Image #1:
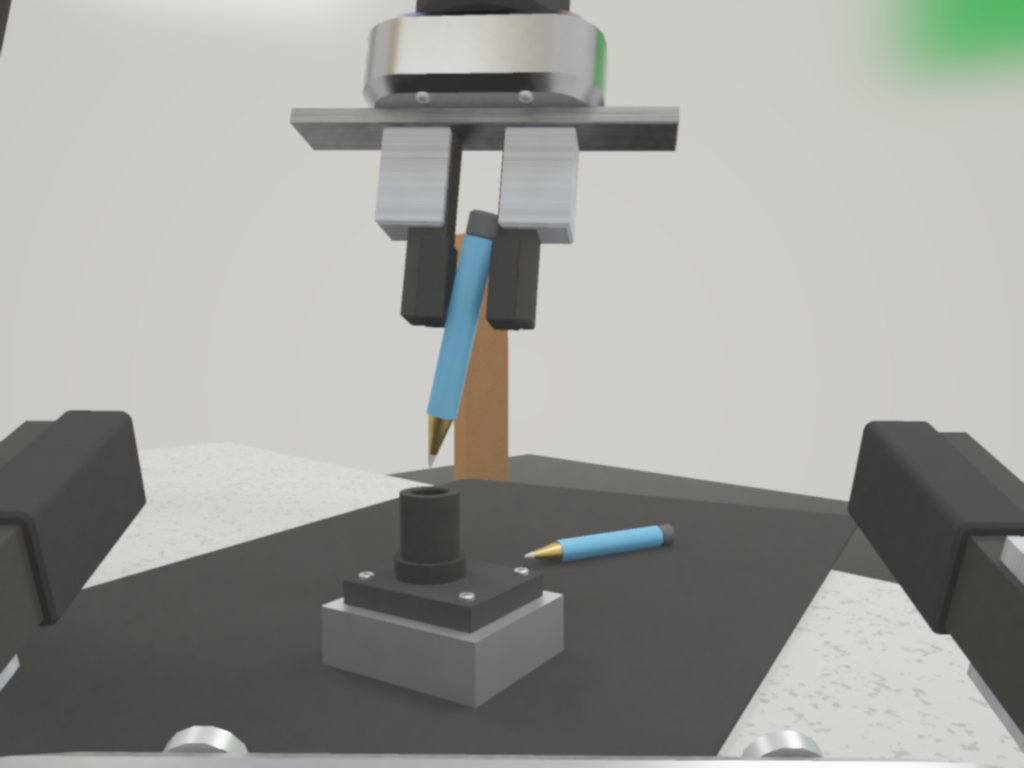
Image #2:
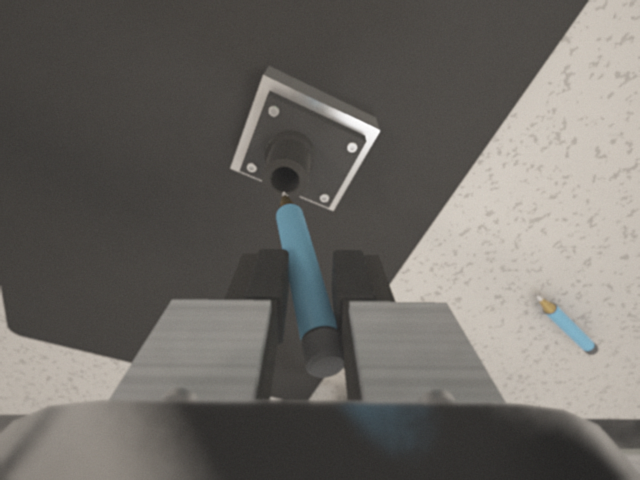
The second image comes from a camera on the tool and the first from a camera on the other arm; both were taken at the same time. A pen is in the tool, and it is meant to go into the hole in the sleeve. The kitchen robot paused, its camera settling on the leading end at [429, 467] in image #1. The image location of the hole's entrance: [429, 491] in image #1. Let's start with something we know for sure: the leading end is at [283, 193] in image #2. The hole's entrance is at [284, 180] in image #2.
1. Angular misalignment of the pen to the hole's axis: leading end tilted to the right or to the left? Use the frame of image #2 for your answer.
left

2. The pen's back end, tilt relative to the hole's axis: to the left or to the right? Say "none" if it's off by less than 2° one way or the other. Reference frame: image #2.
right

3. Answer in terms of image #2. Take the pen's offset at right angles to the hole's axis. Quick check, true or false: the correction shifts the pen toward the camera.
True

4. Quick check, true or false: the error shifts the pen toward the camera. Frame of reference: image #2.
False

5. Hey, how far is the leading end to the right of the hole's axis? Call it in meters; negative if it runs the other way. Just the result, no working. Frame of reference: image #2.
0.0008
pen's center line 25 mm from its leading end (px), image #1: [445, 395]
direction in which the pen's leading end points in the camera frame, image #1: [-0.22, 0.97, 0.10]
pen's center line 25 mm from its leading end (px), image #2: [292, 225]
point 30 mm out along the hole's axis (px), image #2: [276, 217]
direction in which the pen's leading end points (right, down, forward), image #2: [-0.19, -0.58, 0.79]
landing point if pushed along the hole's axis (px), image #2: [285, 183]
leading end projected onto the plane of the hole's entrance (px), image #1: [430, 492]
